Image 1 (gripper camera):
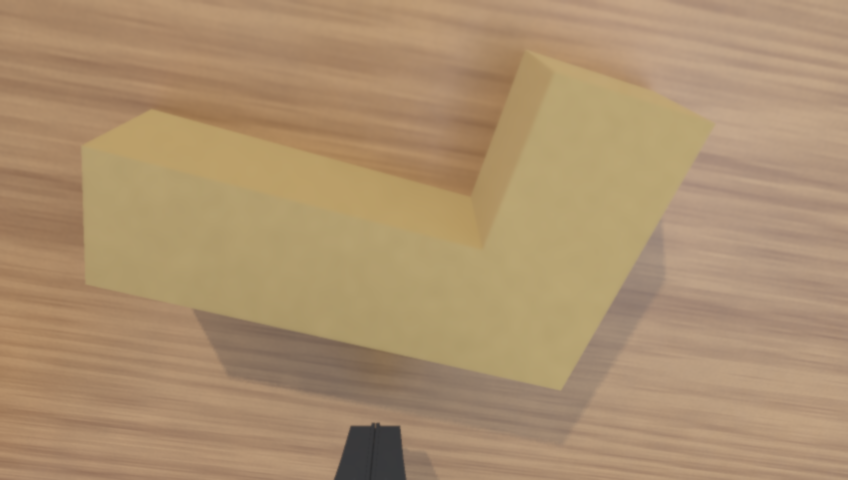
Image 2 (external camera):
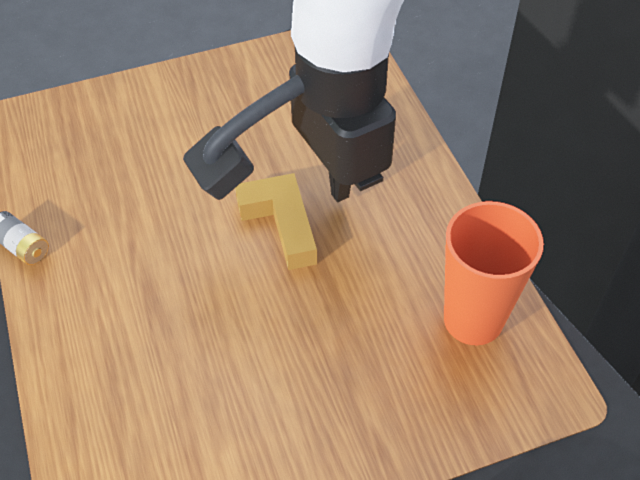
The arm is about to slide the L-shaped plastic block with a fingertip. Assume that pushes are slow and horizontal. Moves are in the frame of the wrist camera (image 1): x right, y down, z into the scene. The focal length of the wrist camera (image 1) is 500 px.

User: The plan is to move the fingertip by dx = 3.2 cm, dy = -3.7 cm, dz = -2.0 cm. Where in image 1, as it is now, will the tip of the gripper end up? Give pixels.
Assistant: (532, 291)

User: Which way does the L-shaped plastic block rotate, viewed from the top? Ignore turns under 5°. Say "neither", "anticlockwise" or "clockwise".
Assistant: anticlockwise

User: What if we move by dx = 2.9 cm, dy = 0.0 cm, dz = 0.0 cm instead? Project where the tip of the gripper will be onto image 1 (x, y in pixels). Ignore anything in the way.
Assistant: (498, 439)

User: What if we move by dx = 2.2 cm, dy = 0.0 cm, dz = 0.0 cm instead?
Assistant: (470, 440)
